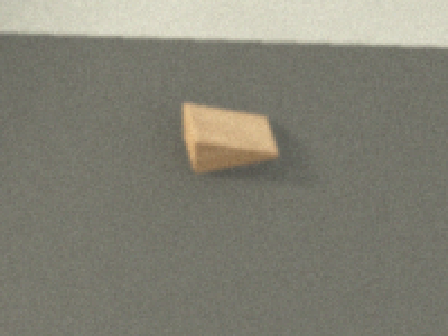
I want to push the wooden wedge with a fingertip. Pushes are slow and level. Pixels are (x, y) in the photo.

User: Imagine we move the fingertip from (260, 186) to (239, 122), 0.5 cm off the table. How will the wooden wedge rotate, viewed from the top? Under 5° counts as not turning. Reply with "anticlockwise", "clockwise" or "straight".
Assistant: anticlockwise

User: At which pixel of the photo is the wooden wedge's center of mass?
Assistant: (220, 138)

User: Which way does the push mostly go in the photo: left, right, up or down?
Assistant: up
